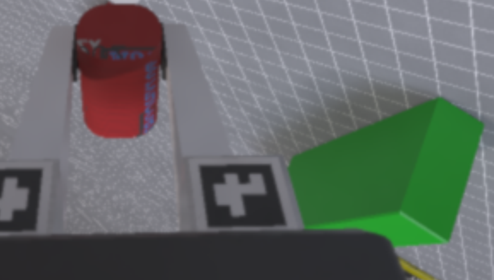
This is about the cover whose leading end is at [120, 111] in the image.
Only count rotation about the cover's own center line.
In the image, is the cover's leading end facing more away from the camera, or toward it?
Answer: Away
